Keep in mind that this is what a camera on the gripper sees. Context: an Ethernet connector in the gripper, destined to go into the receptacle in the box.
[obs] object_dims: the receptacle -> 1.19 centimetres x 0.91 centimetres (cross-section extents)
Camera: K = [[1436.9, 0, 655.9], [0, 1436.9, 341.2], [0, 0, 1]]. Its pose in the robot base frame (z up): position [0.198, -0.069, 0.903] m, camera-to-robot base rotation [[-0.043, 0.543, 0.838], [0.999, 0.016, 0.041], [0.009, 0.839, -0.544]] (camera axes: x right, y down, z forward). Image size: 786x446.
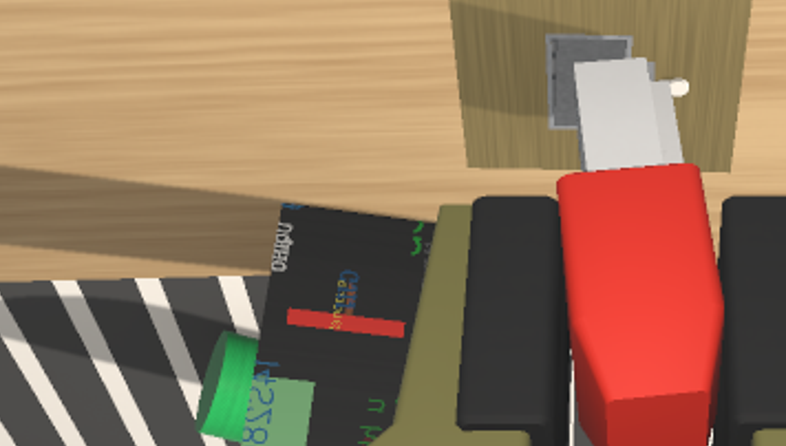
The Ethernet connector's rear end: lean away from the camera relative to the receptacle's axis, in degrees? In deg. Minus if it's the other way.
0

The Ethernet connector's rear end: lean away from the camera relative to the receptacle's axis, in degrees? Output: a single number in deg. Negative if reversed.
0

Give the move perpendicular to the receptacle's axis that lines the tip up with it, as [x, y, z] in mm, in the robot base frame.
[-0.1, -2.1, 0.0]

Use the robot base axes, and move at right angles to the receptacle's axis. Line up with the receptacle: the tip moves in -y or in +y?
-y

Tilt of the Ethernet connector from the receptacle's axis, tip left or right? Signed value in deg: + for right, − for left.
-7

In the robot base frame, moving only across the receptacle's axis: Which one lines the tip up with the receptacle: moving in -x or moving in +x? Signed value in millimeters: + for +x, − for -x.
0

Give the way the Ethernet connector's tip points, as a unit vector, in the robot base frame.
[0.00, -0.11, -0.99]

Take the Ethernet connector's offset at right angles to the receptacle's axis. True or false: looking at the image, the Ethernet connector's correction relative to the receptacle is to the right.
False

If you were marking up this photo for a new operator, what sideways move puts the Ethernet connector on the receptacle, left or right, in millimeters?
Left, 2 mm
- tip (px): (610, 101)
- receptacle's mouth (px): (589, 83)
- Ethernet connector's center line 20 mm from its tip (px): (635, 273)
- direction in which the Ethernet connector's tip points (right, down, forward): [-0.12, -0.84, 0.54]
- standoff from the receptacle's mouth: 2 mm
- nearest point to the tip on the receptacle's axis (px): (588, 100)
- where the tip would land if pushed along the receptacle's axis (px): (610, 85)
